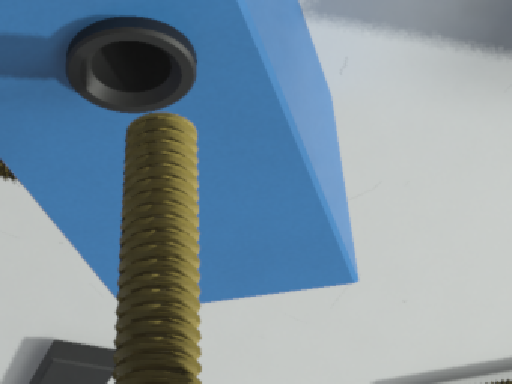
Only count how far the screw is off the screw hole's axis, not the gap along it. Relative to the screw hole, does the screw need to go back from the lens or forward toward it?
Forward toward the lens, 0.7 mm.

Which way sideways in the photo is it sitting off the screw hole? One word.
right
